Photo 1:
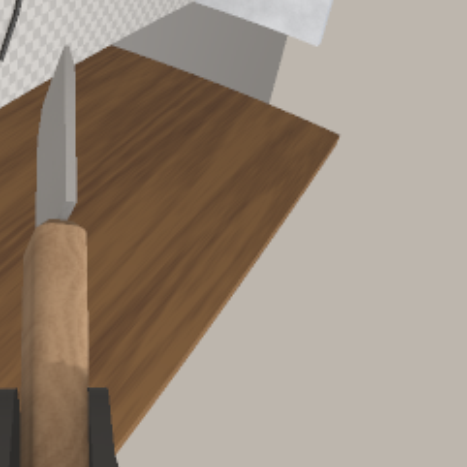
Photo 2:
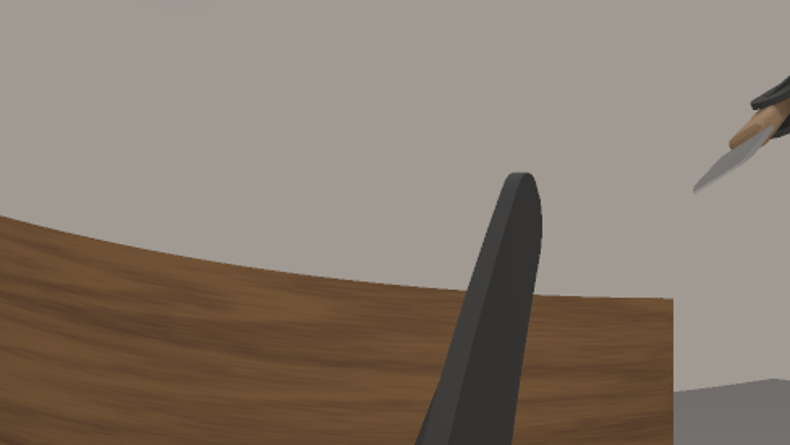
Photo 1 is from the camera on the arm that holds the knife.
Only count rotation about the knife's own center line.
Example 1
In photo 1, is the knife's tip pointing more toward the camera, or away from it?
Away

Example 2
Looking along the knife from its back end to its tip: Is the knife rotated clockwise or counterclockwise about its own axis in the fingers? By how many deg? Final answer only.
Clockwise, 14 degrees

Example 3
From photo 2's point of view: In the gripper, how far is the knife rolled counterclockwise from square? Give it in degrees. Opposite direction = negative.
14
